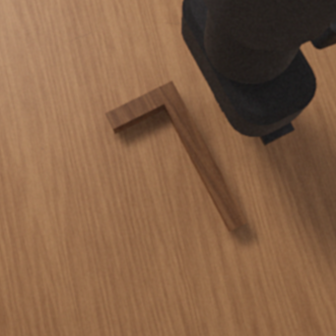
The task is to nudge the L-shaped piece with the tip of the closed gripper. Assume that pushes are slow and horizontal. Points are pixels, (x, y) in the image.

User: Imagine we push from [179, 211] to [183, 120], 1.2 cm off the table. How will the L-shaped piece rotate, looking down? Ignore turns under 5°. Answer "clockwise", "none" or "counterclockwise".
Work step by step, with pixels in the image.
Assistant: In the image, it goes mostly up.
The center of mass is at [182, 143].
The push's line passes through the center of mass.
Pushing up, through the center of mass, slides it with almost no turn.
Answer: none
